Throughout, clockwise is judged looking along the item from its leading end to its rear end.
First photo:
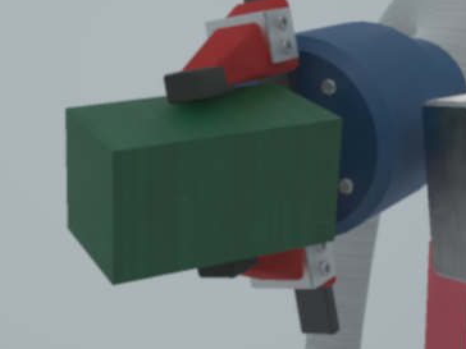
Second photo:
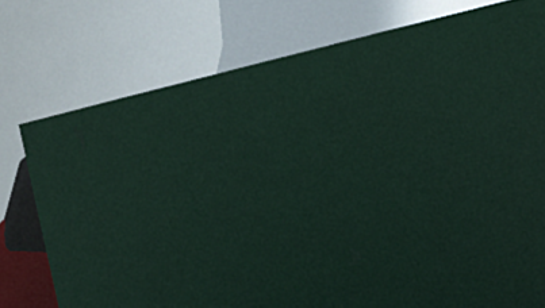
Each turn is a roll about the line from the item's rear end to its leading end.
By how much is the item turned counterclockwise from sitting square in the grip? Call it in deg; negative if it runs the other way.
-17.3
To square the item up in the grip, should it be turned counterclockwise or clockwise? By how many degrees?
Counterclockwise, 17.3 degrees
